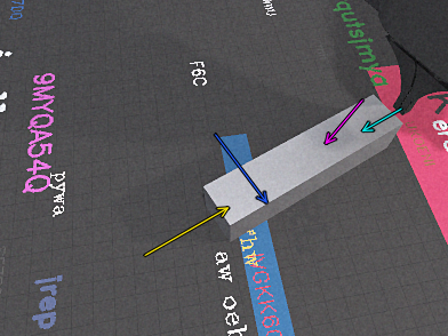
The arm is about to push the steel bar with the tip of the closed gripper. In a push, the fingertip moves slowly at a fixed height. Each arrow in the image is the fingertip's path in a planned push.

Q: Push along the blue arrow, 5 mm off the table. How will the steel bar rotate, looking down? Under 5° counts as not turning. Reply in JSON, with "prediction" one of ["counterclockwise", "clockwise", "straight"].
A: {"prediction": "counterclockwise"}

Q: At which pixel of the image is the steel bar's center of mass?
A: [305, 164]

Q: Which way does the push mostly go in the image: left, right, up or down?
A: down
